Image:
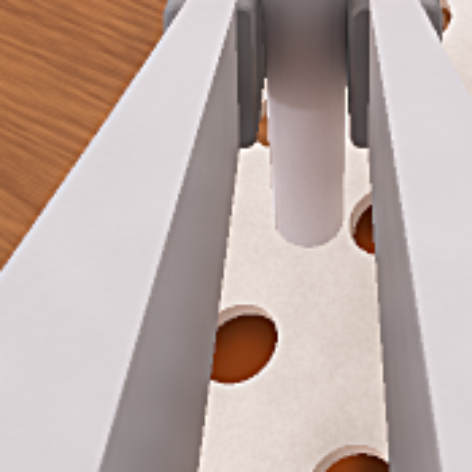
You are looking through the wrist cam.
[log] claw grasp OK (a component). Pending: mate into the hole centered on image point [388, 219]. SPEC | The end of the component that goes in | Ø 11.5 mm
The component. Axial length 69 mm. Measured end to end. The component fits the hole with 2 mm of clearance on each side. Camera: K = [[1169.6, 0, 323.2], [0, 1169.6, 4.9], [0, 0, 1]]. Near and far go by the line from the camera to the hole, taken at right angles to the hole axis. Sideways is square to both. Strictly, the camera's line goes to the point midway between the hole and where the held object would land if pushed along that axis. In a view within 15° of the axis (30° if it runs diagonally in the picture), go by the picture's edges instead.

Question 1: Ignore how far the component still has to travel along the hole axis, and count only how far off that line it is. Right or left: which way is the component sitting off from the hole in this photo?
left
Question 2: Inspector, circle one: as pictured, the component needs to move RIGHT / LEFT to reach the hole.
Right
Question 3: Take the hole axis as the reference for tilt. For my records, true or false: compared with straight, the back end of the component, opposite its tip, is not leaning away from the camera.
True
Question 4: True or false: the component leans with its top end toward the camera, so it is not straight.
True
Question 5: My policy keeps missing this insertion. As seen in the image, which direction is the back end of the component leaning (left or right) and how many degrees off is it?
Right, 15 degrees
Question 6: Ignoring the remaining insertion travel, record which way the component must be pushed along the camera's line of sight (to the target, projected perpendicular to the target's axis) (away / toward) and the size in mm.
Away, 10.7 mm
